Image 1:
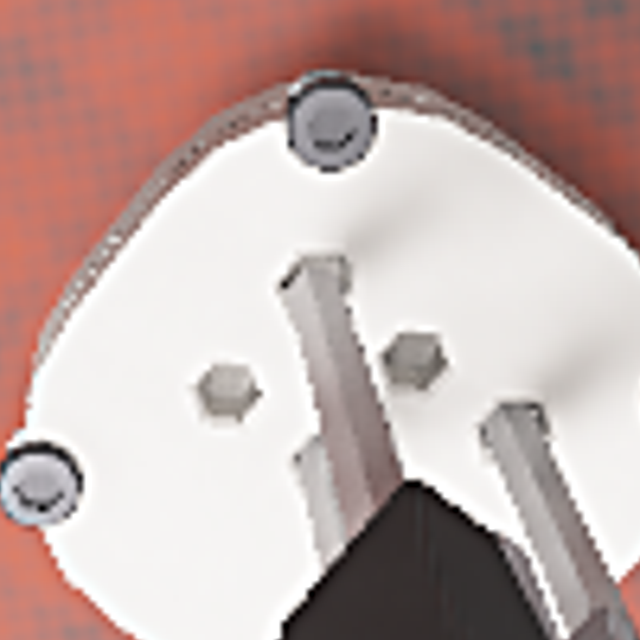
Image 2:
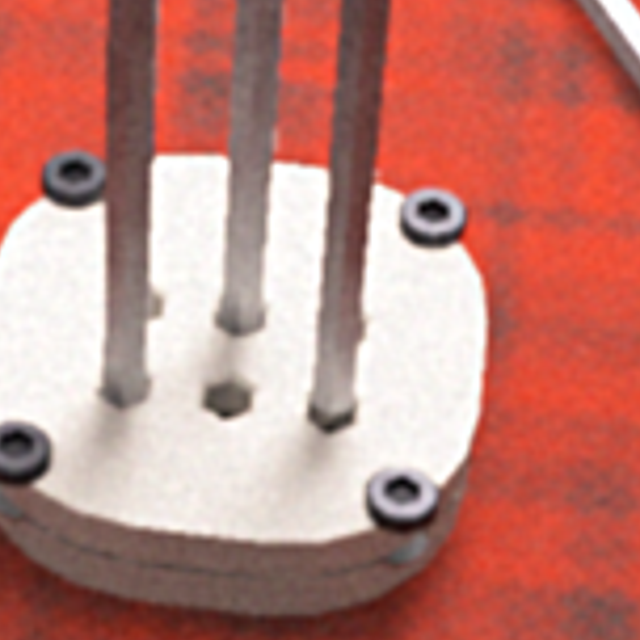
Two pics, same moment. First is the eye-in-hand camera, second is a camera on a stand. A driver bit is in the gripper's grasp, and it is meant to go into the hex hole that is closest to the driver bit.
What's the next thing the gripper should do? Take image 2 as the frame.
It's lined up and straight, so push it straight in.
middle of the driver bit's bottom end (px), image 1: [316, 294]
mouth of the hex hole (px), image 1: [316, 288]
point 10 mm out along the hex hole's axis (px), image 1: [328, 334]
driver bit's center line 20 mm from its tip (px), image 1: [345, 395]
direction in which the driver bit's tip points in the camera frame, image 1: [-0.01, -0.34, 0.94]
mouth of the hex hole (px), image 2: [331, 408]
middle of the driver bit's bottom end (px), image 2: [332, 398]
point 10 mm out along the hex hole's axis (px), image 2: [339, 328]
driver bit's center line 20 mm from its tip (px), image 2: [346, 232]
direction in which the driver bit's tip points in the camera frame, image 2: [0.01, 0.68, 0.74]
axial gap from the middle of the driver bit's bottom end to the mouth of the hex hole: 1.1 mm
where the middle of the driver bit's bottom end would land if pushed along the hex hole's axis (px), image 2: [331, 407]
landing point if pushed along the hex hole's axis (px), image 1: [315, 289]
